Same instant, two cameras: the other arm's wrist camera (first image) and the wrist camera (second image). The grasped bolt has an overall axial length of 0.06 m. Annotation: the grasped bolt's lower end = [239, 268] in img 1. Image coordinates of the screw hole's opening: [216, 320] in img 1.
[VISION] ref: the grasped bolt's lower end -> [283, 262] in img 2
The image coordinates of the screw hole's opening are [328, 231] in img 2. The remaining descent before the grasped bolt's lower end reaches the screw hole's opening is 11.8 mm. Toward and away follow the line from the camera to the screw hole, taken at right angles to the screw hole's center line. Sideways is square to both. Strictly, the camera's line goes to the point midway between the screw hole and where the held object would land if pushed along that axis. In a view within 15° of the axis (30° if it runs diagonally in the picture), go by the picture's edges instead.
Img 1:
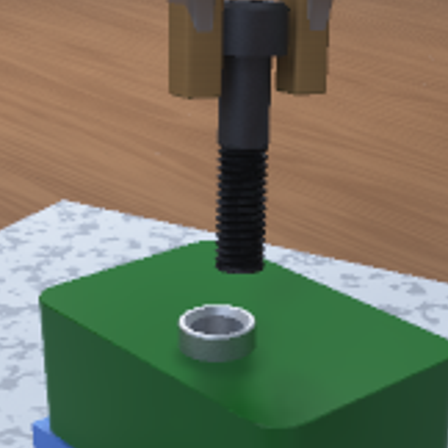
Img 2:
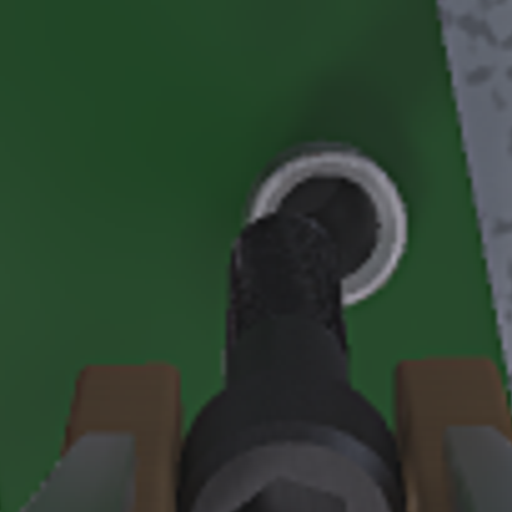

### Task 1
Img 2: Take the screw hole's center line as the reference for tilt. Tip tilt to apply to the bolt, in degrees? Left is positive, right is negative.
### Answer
+8°

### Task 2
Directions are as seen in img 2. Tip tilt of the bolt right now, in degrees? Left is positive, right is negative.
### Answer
-8°

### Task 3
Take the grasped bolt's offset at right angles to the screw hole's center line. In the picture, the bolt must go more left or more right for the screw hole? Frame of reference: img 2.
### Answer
More right

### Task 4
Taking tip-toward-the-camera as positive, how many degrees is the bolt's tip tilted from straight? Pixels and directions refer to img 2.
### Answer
3 degrees

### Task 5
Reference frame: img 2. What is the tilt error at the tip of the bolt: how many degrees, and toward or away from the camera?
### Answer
3° toward the camera

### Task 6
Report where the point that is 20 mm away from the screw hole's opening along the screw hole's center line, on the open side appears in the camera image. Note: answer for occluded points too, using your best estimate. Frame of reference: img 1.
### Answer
[215, 241]

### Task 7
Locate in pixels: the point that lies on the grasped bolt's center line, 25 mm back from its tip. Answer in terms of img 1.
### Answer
[242, 161]

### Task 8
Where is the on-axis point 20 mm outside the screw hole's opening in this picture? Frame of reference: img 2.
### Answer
[353, 276]

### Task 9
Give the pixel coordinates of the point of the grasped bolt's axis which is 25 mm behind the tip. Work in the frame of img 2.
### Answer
[286, 356]

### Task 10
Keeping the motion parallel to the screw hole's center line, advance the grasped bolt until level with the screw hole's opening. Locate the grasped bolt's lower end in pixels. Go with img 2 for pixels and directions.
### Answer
[272, 236]

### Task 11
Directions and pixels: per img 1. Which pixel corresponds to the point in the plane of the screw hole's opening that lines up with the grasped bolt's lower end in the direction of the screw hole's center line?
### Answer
[239, 314]

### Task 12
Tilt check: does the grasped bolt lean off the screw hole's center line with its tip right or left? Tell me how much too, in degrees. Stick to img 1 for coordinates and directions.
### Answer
2° left

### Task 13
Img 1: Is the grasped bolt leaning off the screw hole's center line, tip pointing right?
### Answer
No
